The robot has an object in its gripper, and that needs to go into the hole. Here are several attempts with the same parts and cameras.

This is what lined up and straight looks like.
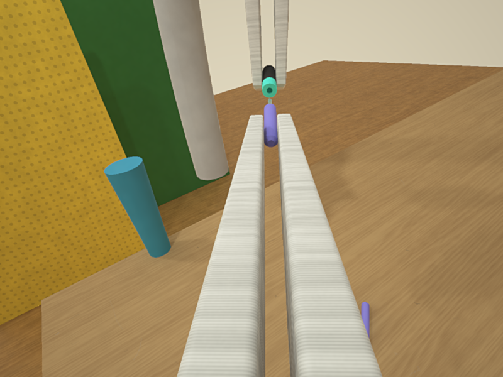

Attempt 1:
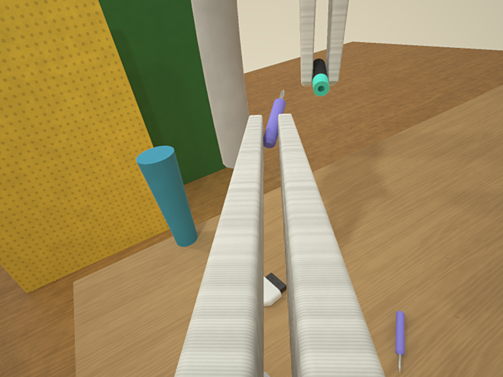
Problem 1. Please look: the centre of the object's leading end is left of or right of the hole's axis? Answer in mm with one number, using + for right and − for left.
-22
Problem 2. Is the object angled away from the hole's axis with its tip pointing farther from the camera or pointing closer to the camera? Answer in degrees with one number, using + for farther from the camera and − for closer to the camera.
-3.8
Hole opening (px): (321,88)
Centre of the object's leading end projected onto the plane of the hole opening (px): (283,89)
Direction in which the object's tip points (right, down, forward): [0.21, -0.73, 0.65]

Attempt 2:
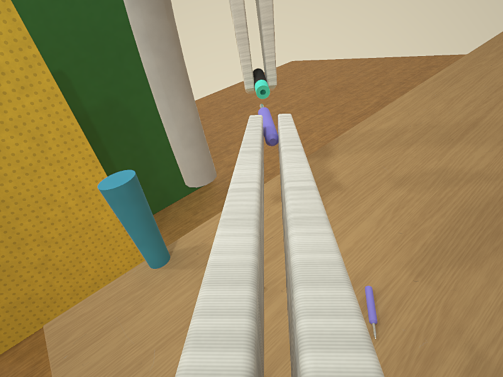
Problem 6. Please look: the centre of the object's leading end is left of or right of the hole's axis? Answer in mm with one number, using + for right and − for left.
-3
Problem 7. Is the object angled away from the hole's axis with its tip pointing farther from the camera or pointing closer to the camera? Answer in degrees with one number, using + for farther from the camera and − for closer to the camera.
4.0
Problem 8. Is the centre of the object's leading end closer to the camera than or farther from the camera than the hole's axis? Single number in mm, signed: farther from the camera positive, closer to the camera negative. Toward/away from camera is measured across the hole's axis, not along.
-1
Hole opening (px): (263,92)
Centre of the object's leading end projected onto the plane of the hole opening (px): (258,91)
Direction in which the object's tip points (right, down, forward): [-0.08, -0.58, 0.81]
